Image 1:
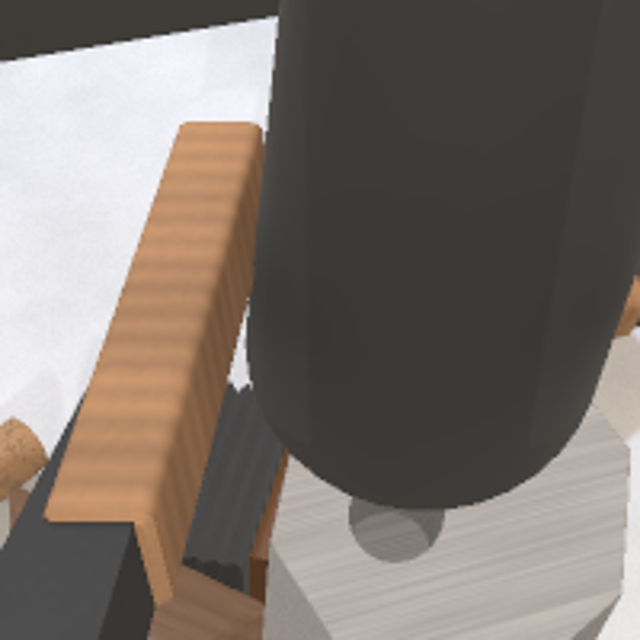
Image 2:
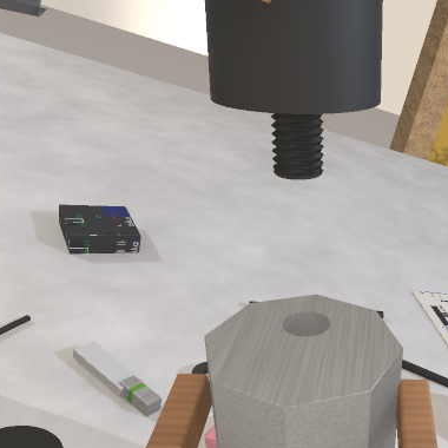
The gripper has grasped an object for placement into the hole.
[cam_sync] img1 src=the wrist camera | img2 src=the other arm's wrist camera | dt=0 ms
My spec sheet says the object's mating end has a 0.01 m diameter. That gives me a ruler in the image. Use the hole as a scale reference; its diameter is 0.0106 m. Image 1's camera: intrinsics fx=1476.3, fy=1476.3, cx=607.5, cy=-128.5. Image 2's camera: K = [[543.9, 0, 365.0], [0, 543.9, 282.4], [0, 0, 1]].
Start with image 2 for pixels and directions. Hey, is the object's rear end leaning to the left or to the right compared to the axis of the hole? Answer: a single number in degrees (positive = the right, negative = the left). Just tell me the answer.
0
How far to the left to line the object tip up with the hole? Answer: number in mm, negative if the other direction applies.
-1.2
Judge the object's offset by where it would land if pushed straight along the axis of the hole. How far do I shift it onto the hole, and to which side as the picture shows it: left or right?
1.2 mm to the right
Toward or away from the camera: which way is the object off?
Away from the camera
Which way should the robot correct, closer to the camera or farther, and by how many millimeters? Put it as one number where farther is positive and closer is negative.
-2.1 mm
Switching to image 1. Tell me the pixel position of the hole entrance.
[396, 513]
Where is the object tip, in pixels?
[412, 399]
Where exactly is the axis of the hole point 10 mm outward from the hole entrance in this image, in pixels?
[405, 477]
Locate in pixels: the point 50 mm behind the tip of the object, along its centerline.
[480, 93]
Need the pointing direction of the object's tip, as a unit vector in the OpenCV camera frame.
[-0.19, 0.68, 0.70]
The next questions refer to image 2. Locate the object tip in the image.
[298, 173]
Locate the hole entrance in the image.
[306, 323]
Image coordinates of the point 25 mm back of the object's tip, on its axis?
[295, 34]
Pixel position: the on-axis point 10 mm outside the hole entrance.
[306, 283]
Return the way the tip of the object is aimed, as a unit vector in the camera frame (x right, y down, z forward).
[-0.04, 0.89, 0.46]
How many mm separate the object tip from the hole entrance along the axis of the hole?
33.6 mm
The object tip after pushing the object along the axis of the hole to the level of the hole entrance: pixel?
[301, 318]
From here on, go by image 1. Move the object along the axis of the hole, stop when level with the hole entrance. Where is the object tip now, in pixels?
[382, 531]
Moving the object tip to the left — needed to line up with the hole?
no
